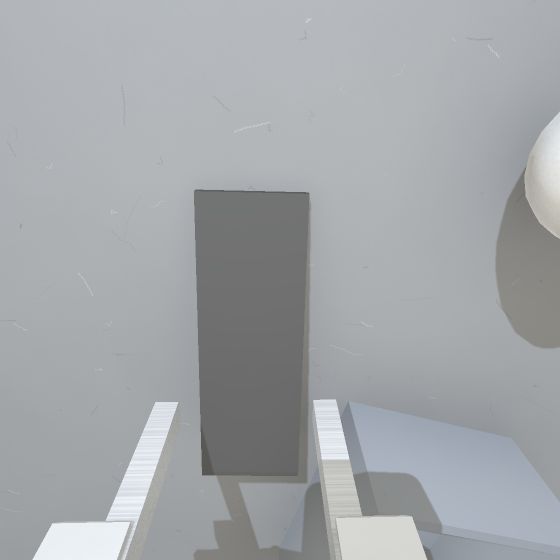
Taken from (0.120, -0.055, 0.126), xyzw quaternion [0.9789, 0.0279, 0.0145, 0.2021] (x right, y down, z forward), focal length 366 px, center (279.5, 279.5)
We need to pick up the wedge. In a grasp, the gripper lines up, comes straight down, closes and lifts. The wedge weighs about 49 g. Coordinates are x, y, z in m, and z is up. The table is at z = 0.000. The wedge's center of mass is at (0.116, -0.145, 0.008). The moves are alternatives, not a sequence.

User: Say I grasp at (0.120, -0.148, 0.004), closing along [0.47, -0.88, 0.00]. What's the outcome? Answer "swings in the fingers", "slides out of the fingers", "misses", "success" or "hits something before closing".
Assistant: hits something before closing

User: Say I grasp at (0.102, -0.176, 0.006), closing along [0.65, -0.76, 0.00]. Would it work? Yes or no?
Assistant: No

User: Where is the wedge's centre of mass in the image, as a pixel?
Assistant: (251, 370)

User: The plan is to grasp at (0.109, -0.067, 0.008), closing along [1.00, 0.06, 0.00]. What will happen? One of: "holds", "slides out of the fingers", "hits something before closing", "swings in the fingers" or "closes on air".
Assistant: closes on air

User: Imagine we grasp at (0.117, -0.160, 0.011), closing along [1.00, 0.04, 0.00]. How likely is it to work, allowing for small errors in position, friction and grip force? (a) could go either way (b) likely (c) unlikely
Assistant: b

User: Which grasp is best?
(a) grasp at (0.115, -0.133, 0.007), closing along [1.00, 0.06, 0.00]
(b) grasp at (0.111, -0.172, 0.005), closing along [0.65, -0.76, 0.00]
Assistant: (a)

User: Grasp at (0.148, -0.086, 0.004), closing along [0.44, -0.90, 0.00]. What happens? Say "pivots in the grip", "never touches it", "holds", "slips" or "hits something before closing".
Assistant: never touches it
